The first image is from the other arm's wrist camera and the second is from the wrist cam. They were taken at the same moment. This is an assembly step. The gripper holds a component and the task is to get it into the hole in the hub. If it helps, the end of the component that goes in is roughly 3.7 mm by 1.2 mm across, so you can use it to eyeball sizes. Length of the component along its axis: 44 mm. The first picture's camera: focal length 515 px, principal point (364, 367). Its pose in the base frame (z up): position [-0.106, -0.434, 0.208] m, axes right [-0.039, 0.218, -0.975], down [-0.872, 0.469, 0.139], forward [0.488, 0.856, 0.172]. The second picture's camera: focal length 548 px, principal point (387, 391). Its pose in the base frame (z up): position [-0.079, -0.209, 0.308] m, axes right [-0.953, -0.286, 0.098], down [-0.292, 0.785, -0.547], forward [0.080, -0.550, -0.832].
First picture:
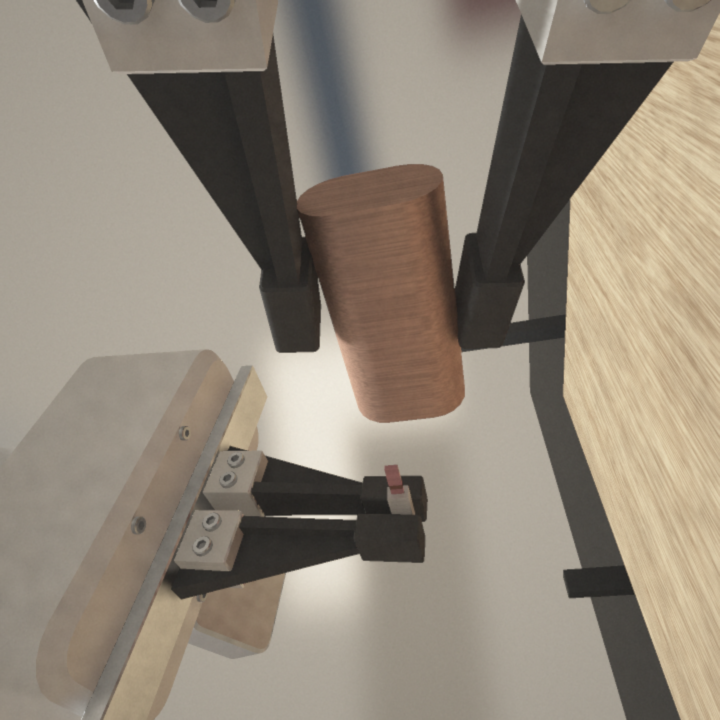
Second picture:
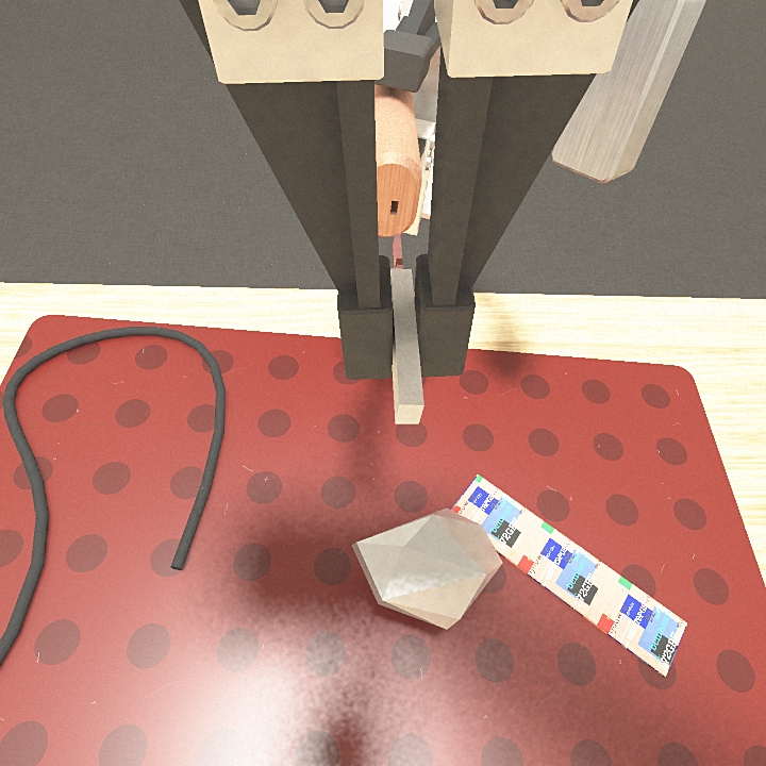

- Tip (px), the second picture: (396, 239)
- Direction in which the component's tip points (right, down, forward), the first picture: [-0.20, -0.73, -0.66]
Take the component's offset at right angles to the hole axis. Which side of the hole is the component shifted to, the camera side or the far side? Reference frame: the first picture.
The far side, 3.5 mm.
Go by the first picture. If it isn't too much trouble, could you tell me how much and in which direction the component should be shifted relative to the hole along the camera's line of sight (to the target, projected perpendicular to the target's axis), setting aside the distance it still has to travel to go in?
3.5 mm toward the camera
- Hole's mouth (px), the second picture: (394, 207)
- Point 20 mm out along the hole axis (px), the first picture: (428, 456)
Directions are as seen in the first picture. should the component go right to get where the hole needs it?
yes
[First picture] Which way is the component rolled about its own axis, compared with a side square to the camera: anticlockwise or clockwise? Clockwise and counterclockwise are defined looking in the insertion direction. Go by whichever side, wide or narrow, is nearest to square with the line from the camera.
Anticlockwise
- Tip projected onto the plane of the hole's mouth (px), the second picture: (391, 169)
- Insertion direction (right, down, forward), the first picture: [-0.20, -0.73, -0.66]
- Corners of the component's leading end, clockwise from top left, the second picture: (394, 232), (400, 232), (398, 246), (392, 246)
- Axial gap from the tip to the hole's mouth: 25.0 mm
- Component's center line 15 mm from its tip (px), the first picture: (399, 497)
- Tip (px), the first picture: (390, 466)
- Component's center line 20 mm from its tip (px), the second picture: (401, 308)
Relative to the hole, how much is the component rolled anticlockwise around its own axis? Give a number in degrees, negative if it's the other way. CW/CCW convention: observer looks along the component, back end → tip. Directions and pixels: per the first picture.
0
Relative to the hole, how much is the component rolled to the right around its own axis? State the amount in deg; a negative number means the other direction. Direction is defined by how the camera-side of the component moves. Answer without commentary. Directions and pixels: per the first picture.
0
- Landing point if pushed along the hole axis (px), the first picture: (373, 404)
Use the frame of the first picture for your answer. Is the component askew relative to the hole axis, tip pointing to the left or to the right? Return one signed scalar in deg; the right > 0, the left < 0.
0
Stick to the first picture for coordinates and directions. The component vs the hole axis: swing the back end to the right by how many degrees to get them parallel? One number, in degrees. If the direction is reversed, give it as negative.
0
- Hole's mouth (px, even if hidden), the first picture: (418, 404)
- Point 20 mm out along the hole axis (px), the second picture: (398, 262)
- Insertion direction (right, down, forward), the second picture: [-0.04, -0.83, 0.56]
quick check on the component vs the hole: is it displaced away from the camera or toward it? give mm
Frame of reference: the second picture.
toward the camera, 11.0 mm
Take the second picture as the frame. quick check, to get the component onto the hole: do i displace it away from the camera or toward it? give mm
away from the camera, 11.0 mm
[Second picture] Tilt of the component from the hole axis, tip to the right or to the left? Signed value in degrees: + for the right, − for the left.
0
